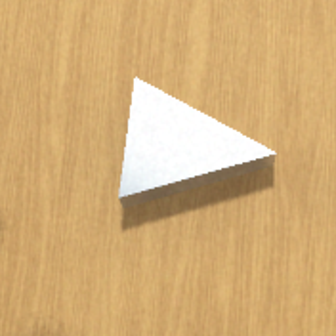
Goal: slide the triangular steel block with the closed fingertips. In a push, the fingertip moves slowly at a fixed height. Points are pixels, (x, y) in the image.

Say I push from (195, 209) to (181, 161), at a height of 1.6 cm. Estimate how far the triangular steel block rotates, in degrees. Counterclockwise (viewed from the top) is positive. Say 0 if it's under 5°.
0
